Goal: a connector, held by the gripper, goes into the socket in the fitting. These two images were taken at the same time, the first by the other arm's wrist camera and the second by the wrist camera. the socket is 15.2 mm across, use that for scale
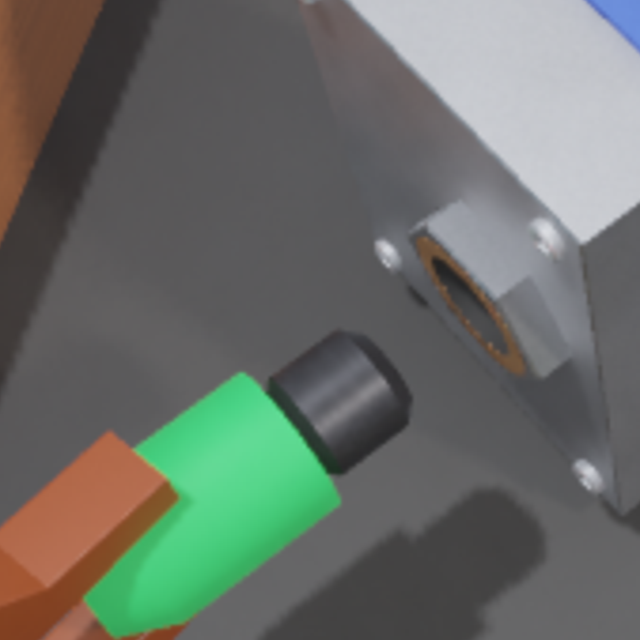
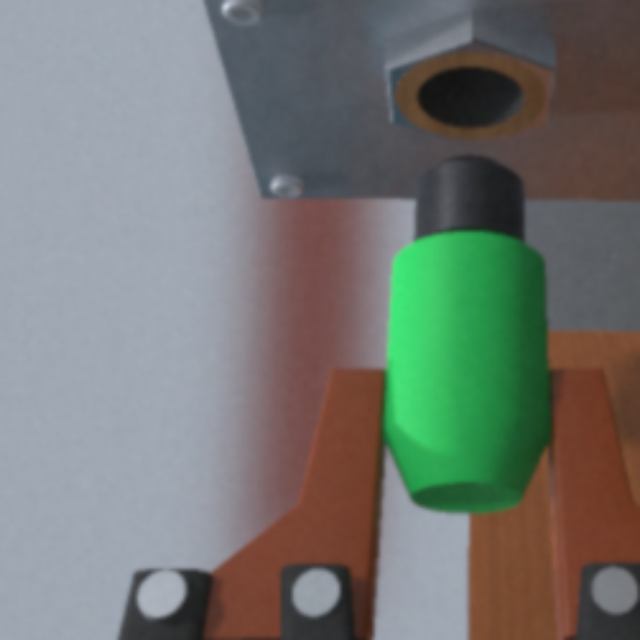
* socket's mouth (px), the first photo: (470, 306)
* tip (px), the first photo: (386, 367)
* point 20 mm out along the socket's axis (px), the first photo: (336, 405)
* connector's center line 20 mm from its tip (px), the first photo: (247, 469)
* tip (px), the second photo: (470, 175)
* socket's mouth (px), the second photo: (470, 98)
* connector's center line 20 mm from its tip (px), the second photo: (468, 312)
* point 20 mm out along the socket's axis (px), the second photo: (469, 222)
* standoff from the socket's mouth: 12.5 mm
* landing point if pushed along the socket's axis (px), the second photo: (471, 99)
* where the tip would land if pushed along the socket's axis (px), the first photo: (469, 305)

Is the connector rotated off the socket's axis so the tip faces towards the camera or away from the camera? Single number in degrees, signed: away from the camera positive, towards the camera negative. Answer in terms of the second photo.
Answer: -0.1
